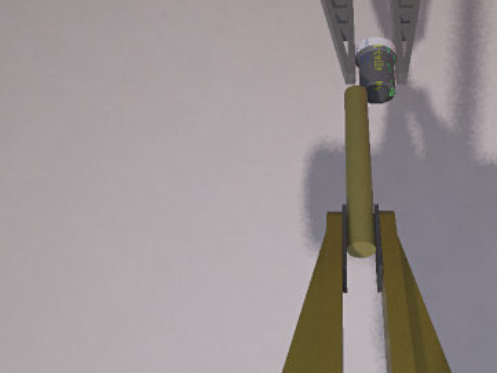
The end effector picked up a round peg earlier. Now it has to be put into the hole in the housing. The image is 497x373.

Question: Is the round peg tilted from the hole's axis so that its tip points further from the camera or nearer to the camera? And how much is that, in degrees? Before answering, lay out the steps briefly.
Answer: If it were straight, the round peg would be seen about 51° from end-on
It's seen about 41° from end-on
Its tail end leans 51 - 41 = 10° nearer to the camera, so its tip points further from the camera
So: further, 10°
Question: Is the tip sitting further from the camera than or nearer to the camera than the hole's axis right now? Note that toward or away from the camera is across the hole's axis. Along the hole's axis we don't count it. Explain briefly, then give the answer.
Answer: Tip at (355, 94), hole at (377, 93)
Gap along the axis ≈ 9.1 mm
Pushed straight in, it lands at (355, 75)
Its miss has a component of 18.4 px nearer to the camera
Scale that way ≈ 1.61 px/mm
Offset = 18.4 / 1.61 = 11.4 mm
So: nearer
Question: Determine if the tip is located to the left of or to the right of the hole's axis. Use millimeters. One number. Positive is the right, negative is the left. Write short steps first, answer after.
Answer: Tip at (355, 94), hole at (377, 93)
Gap along the axis ≈ 9.1 mm
Pushed straight in, it lands at (355, 75)
Its miss has a component of 21.9 px to the left
Scale that way ≈ 2.48 px/mm
Offset = 21.9 / 2.48 = 8.8 mm
So: -8.8
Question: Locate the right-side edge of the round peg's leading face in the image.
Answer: (367, 93)
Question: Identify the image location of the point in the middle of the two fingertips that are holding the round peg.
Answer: (360, 217)
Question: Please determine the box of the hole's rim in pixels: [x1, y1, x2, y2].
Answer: [365, 84, 390, 100]
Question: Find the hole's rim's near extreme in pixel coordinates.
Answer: (377, 84)
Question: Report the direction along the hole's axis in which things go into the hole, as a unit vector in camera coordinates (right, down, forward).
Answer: [-0.03, -0.87, 0.49]
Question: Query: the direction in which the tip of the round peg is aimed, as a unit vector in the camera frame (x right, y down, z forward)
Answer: [-0.02, -0.77, 0.64]
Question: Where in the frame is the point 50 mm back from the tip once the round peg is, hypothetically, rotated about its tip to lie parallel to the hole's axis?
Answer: (360, 210)
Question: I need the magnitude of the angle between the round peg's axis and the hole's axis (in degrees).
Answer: 11°
